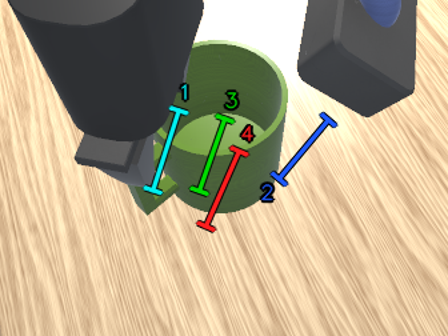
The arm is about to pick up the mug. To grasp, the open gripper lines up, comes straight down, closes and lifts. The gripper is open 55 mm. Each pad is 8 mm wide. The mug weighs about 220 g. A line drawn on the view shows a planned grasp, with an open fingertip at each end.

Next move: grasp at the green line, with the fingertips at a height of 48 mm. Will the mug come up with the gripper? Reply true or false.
true
